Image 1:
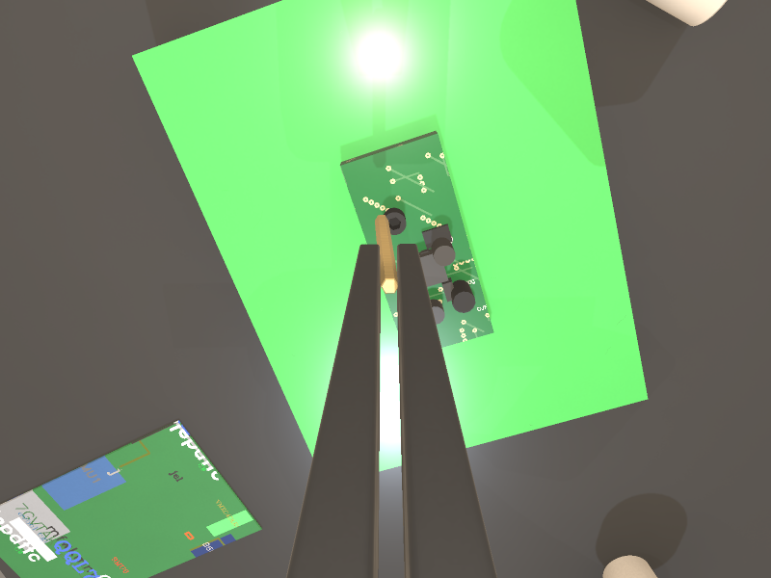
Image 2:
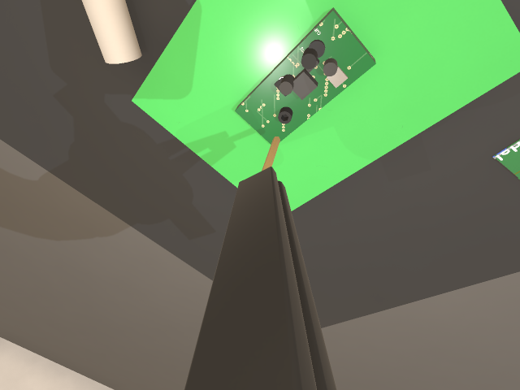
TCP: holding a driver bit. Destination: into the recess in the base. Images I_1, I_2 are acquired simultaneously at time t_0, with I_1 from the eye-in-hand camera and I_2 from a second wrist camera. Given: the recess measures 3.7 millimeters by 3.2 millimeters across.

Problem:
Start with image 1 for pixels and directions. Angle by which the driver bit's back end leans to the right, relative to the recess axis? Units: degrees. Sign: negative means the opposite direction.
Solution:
2

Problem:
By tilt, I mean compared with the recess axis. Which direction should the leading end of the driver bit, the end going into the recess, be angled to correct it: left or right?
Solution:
right

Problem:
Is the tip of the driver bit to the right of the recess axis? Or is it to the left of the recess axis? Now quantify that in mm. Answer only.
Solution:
3.5 mm left

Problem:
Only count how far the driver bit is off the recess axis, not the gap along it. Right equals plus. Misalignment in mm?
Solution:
-3.5 mm
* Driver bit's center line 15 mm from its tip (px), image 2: (270, 156)

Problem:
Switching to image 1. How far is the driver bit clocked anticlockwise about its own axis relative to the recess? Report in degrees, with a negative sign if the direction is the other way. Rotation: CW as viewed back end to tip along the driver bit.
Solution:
-17

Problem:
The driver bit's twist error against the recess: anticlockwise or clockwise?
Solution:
The twist error is clockwise.

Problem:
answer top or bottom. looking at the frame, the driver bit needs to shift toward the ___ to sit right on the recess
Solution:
bottom

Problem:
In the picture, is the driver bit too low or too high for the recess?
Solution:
It's too high in the picture.
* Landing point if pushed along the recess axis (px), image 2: (280, 127)
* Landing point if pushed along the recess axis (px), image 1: (381, 209)
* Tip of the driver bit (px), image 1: (381, 220)
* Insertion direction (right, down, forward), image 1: [-0.01, -0.37, 0.93]
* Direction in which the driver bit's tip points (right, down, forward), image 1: [-0.04, -0.39, 0.92]
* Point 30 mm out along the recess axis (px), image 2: (273, 153)
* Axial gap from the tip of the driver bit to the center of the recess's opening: 11.2 mm
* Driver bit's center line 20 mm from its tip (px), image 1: (384, 246)
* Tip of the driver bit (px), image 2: (276, 139)
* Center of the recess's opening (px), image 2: (284, 117)
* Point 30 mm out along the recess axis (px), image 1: (397, 260)
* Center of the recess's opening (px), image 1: (394, 223)

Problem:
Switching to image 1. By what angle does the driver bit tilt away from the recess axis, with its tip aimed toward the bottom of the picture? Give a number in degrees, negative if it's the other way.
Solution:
-1
